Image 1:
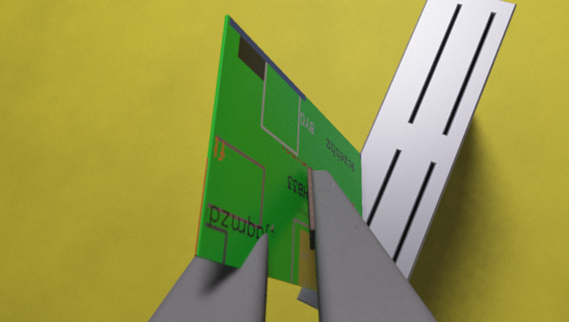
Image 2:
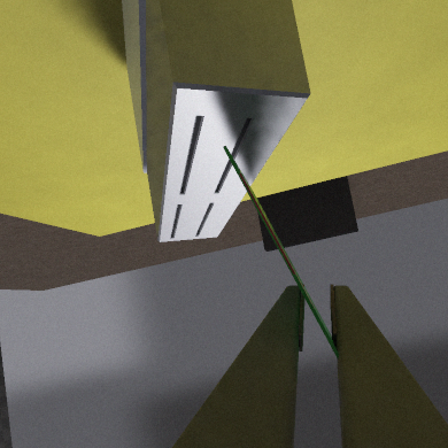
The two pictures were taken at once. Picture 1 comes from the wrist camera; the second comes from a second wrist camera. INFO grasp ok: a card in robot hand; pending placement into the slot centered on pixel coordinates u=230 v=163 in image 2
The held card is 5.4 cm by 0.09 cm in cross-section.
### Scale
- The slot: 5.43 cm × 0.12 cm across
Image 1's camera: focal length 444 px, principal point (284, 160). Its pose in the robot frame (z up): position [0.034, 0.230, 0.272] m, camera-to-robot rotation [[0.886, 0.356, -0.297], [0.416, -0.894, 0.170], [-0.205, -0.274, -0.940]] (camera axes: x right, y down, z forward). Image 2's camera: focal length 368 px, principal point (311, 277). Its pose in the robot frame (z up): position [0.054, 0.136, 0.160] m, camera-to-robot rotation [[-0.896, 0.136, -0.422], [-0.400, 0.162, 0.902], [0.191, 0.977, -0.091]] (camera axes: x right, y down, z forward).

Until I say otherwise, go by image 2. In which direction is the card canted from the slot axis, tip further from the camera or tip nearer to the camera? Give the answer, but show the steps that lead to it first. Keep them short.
If it were straight, the card would be seen about 68° from end-on
It's seen about 73° from end-on
Its tail end leans 73 - 68 = 5° further from the camera, so its tip points nearer to the camera
So: Nearer

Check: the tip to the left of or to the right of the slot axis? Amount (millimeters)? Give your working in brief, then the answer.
Tip at (241, 173), slot at (230, 163)
Gap along the axis ≈ 5.9 mm
Pushed straight in, it lands at (238, 156)
Its miss has a component of 9.0 px to the right
Scale that way ≈ 3.05 px/mm
Offset = 9.0 / 3.05 = 3.0 mm
So: 3.0 mm right

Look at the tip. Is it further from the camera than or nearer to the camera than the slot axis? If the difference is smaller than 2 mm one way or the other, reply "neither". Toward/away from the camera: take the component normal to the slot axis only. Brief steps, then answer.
Tip at (241, 173), slot at (230, 163)
Gap along the axis ≈ 5.9 mm
Pushed straight in, it lands at (238, 156)
Its miss has a component of 5.8 px nearer to the camera
Scale that way ≈ 1.32 px/mm
Offset = 5.8 / 1.32 = 4.4 mm
So: Nearer

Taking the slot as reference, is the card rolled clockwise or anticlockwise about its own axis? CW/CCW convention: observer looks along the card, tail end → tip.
Anticlockwise

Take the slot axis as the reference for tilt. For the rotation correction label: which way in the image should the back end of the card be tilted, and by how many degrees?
Left, 18°
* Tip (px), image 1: (361, 224)
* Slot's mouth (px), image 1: (371, 216)
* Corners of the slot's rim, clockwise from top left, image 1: (396, 152), (399, 153), (345, 283), (342, 281)
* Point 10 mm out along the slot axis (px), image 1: (370, 211)
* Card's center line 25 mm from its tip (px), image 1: (333, 205)
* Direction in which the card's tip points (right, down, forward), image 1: [0.49, 0.36, 0.80]
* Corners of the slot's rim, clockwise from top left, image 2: (247, 121), (251, 121), (218, 191), (215, 192)
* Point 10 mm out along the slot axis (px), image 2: (235, 191)
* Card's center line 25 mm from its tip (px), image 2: (277, 241)
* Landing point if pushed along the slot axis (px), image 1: (362, 226)
